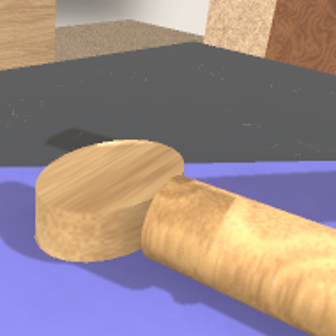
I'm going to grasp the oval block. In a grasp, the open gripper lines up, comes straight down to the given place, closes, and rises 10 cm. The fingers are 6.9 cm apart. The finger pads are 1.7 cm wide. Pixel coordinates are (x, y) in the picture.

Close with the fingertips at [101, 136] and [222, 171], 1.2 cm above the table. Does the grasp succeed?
No.
